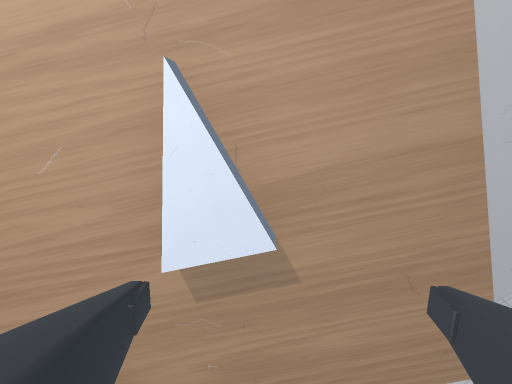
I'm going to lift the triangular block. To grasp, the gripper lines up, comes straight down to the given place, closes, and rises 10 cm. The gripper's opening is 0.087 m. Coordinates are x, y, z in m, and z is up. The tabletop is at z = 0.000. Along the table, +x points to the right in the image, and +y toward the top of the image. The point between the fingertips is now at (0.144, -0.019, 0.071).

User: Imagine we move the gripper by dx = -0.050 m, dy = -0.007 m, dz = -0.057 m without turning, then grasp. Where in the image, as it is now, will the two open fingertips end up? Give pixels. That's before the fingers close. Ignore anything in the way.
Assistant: (83, 244) and (265, 247)

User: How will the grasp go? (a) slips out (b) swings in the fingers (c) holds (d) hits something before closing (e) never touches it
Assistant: d
